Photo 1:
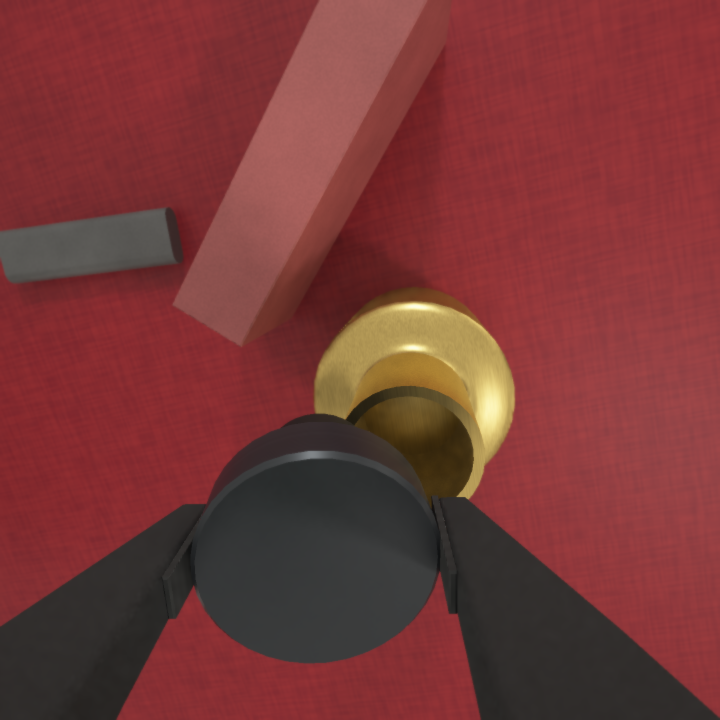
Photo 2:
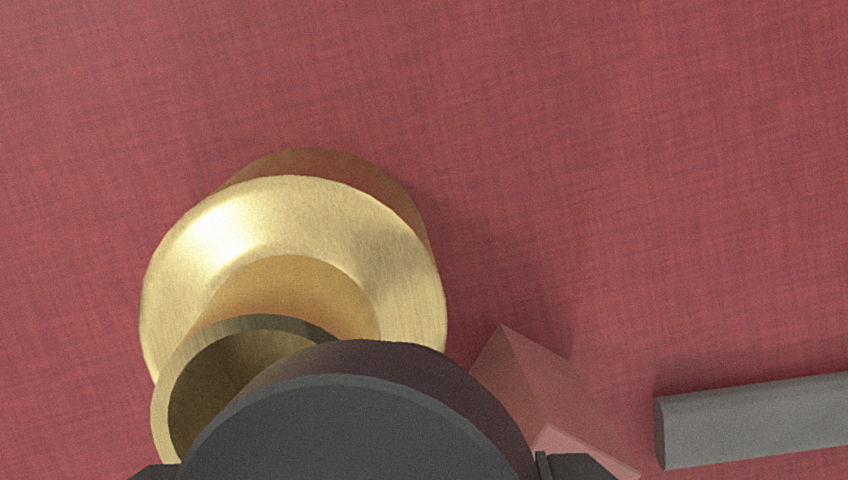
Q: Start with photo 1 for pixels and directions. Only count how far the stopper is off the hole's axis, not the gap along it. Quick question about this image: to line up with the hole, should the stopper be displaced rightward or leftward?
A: It should be displaced rightward.
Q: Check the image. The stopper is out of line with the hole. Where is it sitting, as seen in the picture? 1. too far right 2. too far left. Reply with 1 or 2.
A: 2
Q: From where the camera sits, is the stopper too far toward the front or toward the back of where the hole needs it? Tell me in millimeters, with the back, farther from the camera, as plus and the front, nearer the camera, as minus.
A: +7 mm
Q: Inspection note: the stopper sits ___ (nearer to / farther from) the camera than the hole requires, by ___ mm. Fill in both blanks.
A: Farther from, 7 mm
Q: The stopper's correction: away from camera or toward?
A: Toward the camera.
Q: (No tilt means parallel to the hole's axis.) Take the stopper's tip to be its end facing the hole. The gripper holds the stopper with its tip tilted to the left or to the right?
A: The tip is tilted to the left.
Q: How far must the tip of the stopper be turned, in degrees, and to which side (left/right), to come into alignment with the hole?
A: 11.8 degrees, right
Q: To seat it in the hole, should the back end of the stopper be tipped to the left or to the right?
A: left
